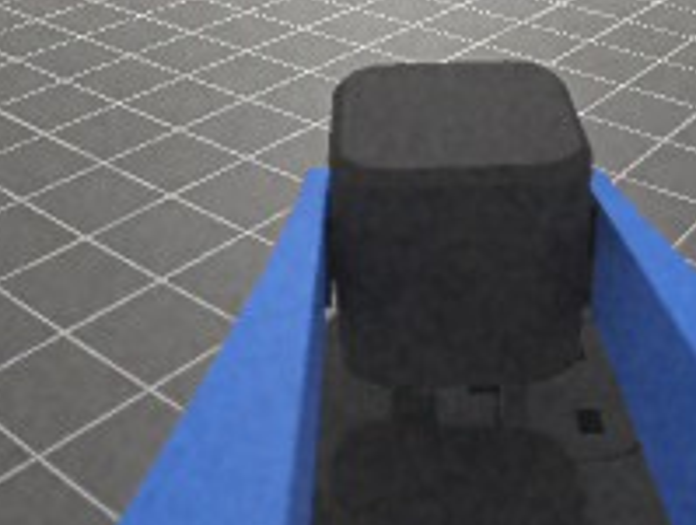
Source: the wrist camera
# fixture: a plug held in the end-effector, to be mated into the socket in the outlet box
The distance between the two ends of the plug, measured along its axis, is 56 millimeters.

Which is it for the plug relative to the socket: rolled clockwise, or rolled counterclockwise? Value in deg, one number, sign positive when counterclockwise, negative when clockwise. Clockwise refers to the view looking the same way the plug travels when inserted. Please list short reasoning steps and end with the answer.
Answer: Across its tip, its midline runs from [392, 385] to [516, 380]
Matched to the socket, that would run from [392, 385] to [516, 380]
So it's rolled about 0°
Final answer: 0
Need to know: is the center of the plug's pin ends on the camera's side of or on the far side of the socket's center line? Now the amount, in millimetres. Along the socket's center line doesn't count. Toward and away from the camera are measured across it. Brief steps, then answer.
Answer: Tip at [455, 382], socket at [530, 385]
Gap along the axis ≈ 1.5 mm
Pushed straight in, it lands at [454, 389]
Its miss has a component of 9.6 px towards the camera
Scale that way ≈ 3.31 px/mm
Offset = 9.6 / 3.31 = 2.9 mm
Final answer: Camera's side, 2.9 mm
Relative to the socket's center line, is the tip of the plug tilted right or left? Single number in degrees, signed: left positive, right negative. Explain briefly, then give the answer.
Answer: Tip at [455, 382]
50 mm back along its center line: [455, 139]
If it were straight, that would be at [468, 140]
The difference has a component of 13.2 px left
At about 6.12 px/mm, that's 13.2 / 6.12 = 2.2 mm
Its top leans asin(2.2 / 50) = 3° that way, so its tip points right
Final answer: -3
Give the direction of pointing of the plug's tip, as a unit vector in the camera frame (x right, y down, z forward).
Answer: [0.04, 0.91, 0.40]
